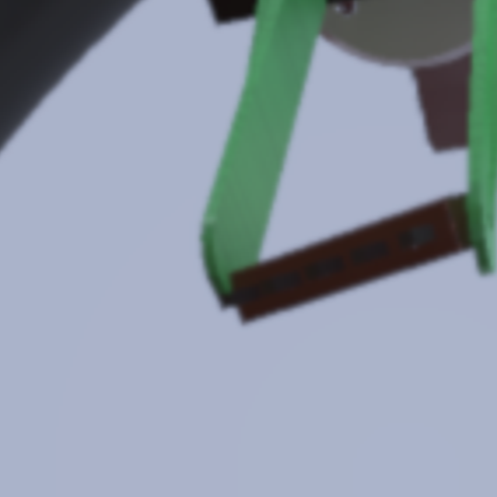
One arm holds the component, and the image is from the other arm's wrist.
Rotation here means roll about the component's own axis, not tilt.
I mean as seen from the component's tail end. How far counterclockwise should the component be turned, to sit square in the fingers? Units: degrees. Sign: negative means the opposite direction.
11
